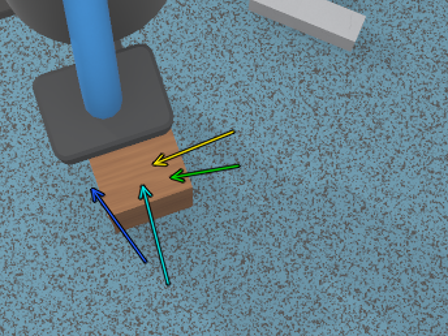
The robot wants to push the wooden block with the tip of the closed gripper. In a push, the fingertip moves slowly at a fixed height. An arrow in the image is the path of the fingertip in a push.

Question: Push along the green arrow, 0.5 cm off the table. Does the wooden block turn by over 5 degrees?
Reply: No.
